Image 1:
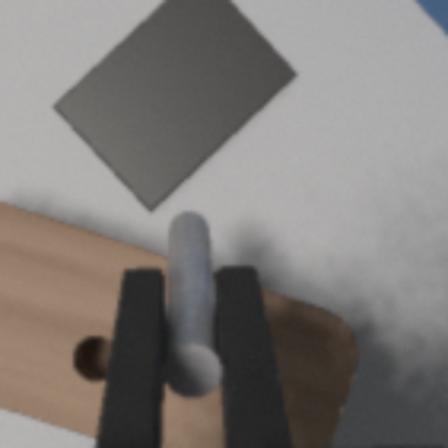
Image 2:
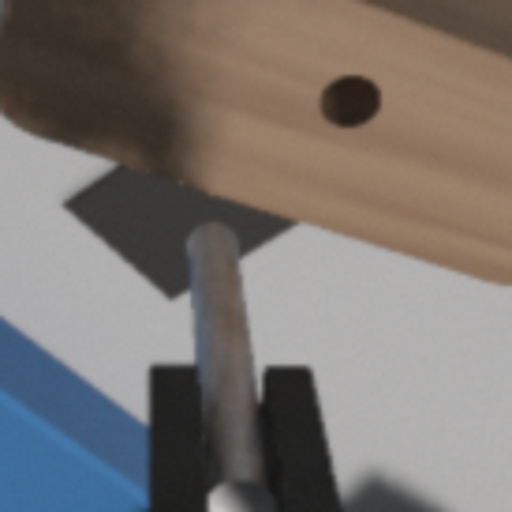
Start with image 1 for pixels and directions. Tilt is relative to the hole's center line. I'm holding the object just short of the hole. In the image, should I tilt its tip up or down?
Down
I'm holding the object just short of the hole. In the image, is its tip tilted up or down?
Up
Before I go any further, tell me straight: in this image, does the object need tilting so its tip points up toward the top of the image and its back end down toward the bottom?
No
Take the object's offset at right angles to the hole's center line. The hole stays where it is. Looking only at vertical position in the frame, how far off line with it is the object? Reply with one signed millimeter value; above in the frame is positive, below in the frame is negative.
+20.4 mm
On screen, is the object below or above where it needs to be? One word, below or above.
above
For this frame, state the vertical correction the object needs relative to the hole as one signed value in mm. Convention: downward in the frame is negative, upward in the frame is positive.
-20.4 mm
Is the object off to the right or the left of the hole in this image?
The right
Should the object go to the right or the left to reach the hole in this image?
The left
